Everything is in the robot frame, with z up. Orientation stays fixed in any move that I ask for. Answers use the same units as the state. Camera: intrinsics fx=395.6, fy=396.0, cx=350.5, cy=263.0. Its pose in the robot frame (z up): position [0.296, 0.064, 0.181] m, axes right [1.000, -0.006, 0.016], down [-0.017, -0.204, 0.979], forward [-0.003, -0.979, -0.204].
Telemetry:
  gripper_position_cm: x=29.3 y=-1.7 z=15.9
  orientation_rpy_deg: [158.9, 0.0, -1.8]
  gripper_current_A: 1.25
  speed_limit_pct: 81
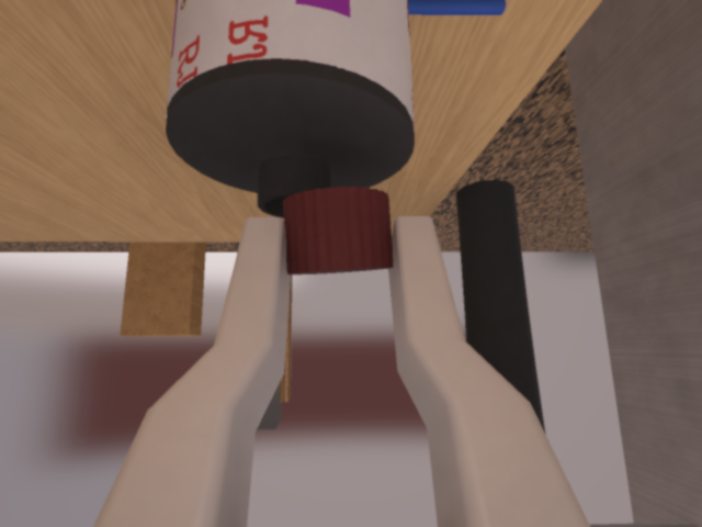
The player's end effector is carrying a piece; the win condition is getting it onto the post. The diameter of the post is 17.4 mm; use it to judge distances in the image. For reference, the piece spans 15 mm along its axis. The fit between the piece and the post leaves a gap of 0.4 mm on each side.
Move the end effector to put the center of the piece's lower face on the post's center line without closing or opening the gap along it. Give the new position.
x=28.3 y=-2.7 z=15.9
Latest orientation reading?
[158.9, 0.0, -1.8]
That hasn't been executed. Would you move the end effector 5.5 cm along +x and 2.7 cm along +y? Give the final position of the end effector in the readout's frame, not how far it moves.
x=34.8 y=1.0 z=15.9
